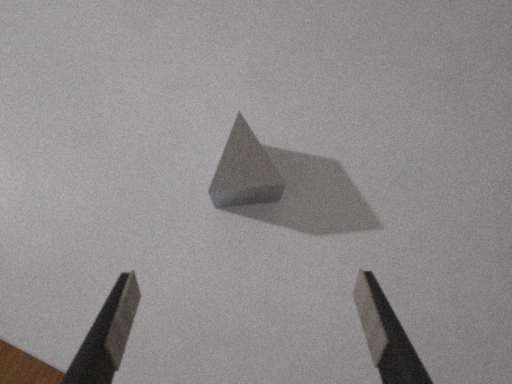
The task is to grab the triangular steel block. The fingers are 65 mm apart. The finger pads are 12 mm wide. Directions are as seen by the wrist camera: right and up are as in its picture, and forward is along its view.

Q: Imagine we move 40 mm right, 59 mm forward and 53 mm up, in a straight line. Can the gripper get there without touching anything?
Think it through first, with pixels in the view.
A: Path of the gripper's tip: (247, 282) to (335, 137)
Height above the table: 113 mm to 70 mm
Nothing is in the way.
Answer: Yes

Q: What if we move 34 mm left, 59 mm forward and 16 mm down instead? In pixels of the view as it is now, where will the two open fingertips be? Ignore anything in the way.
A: (107, 283) and (247, 282)

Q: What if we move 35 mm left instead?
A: (20, 283) and (239, 281)

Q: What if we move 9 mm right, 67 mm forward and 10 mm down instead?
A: (203, 268) and (335, 267)
